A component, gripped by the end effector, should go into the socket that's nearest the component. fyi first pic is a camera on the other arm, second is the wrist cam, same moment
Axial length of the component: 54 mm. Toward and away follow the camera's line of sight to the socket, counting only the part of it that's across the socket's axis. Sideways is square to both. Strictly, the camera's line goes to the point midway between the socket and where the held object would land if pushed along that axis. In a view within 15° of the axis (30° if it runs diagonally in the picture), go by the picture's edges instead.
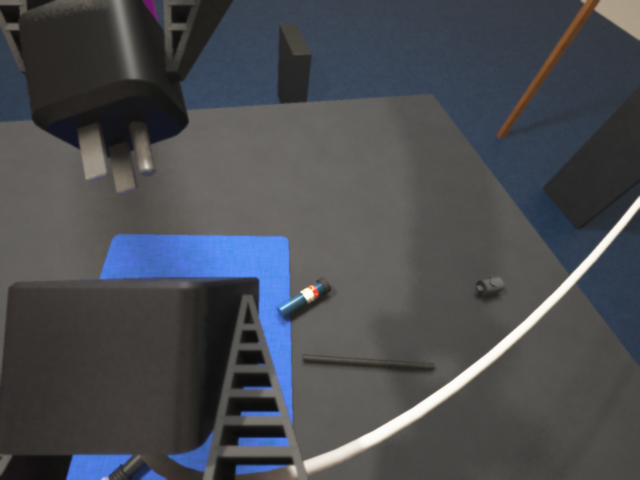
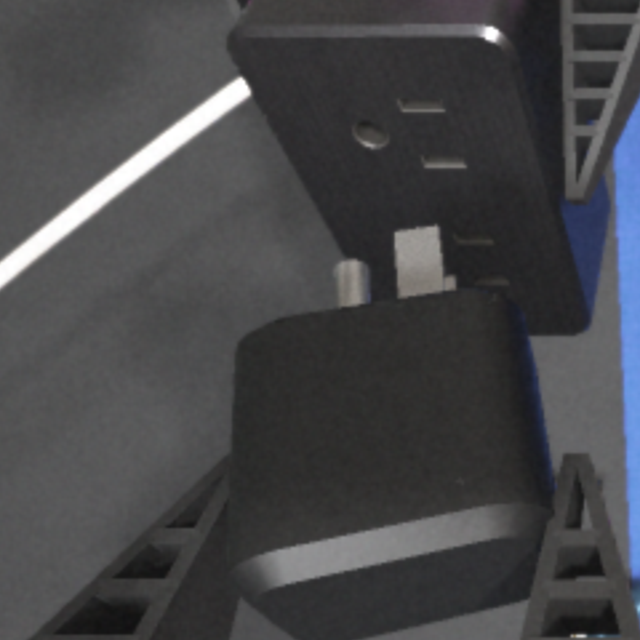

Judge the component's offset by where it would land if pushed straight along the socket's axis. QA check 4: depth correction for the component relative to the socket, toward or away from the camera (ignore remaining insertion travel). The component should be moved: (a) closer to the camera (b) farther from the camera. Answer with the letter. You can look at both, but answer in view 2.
b
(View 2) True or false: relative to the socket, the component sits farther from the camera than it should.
False
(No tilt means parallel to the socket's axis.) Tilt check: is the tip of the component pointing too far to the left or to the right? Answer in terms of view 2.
left
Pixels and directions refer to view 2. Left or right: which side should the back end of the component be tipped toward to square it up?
Left
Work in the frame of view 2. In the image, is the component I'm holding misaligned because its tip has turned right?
No
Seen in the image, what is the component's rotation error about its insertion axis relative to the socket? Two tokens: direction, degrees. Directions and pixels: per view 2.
clockwise 5.6
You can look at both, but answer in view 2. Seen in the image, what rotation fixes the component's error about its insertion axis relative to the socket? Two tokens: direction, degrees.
anticlockwise 5.6
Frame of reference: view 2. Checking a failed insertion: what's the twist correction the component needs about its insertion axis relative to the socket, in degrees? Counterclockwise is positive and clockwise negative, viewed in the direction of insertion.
5.6°
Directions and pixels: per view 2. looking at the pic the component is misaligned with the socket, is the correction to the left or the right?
to the left
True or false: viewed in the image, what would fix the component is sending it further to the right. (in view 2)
False
